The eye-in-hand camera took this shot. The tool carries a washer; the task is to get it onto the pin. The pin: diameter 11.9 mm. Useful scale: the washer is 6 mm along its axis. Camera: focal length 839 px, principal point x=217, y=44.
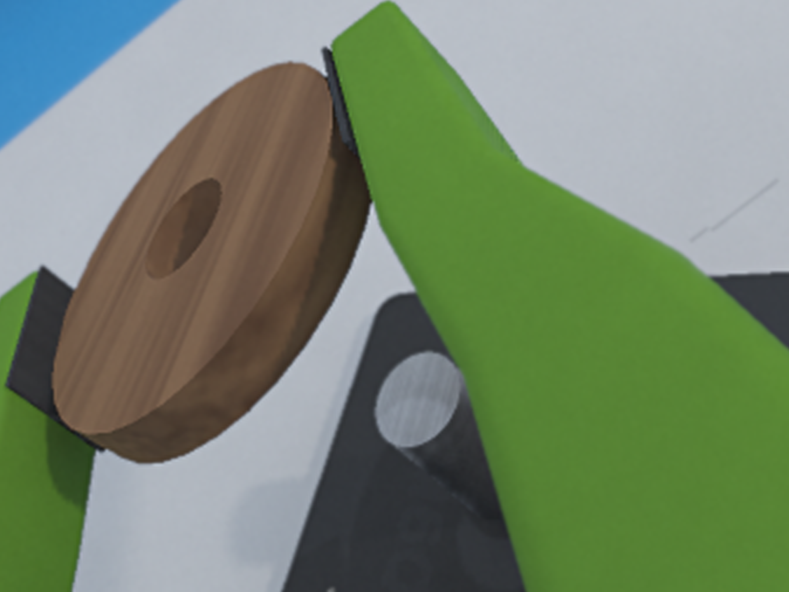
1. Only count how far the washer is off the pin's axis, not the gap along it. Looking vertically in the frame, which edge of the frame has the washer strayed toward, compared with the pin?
The bottom edge

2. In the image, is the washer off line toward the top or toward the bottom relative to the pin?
Toward the bottom

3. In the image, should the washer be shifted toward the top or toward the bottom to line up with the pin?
Toward the top

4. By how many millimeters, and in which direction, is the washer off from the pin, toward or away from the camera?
1.2 mm away from the camera

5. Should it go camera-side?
Yes.

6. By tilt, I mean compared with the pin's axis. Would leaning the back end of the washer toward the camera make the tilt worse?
No

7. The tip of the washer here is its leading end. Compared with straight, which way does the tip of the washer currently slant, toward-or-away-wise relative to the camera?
Toward the camera

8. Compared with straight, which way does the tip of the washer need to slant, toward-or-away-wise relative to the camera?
Away from the camera

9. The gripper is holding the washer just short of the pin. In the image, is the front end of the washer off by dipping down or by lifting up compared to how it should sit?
up
